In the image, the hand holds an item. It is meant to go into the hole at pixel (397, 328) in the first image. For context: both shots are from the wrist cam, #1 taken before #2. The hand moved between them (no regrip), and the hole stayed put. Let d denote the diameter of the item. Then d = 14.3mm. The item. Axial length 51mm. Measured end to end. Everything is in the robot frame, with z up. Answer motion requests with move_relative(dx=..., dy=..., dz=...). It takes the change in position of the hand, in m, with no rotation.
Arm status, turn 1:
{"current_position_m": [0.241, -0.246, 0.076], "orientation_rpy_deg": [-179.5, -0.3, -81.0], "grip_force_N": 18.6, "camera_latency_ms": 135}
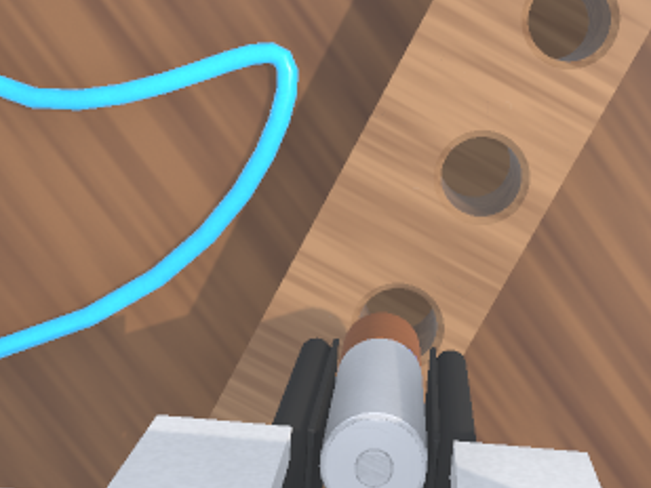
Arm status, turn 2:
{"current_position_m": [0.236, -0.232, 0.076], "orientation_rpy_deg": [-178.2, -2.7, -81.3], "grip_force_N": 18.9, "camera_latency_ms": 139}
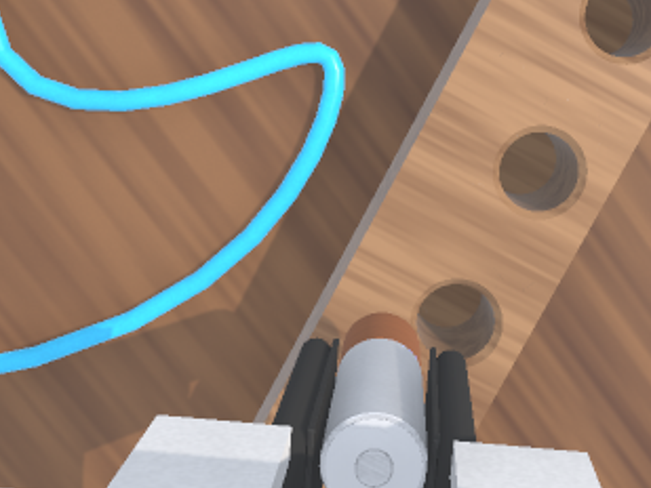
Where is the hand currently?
[0.236, -0.232, 0.076]
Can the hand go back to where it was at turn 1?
move_relative(dx=0.005, dy=-0.014, dz=0.000)
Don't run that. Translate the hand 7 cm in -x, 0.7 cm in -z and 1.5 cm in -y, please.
move_relative(dx=-0.070, dy=-0.015, dz=-0.007)
